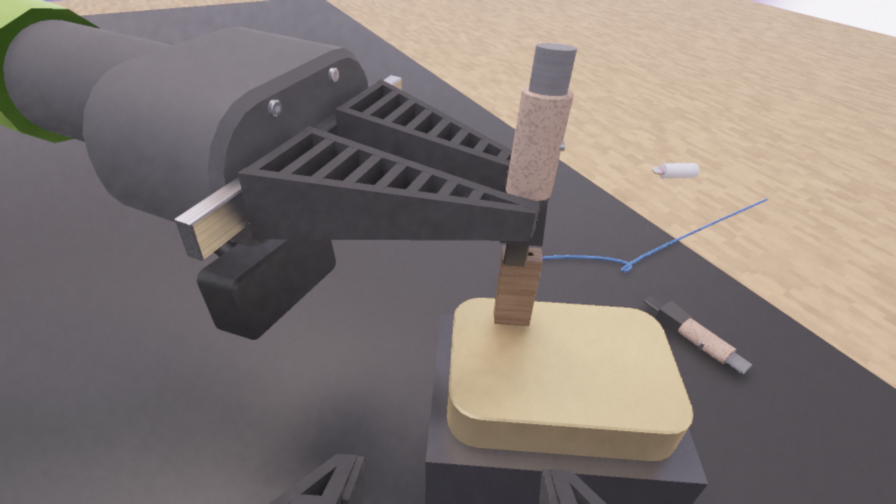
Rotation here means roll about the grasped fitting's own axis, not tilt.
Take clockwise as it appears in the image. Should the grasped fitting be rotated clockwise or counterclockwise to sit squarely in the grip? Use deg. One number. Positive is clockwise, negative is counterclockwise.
19
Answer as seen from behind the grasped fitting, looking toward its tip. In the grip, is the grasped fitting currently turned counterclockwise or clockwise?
counterclockwise
